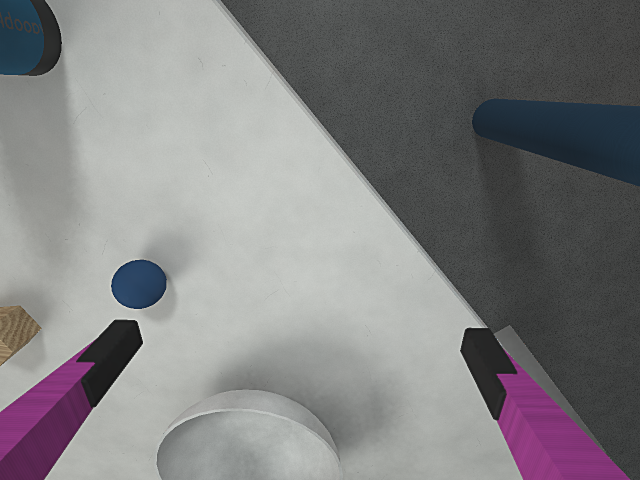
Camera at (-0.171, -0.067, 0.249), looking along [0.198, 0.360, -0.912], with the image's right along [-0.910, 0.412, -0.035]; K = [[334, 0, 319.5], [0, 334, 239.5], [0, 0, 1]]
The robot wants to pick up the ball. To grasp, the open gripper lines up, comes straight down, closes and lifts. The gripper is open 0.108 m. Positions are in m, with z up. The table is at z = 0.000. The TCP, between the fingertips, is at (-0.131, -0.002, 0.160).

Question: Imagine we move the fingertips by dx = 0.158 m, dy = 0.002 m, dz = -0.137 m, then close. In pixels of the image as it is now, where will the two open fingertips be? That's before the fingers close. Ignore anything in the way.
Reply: (73, 282) and (205, 285)

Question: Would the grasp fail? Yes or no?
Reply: No

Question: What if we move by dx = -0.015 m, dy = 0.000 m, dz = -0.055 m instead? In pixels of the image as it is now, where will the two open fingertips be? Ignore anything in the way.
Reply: (225, 247) and (451, 250)

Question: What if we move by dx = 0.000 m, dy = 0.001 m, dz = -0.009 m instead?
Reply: (155, 316) and (453, 322)
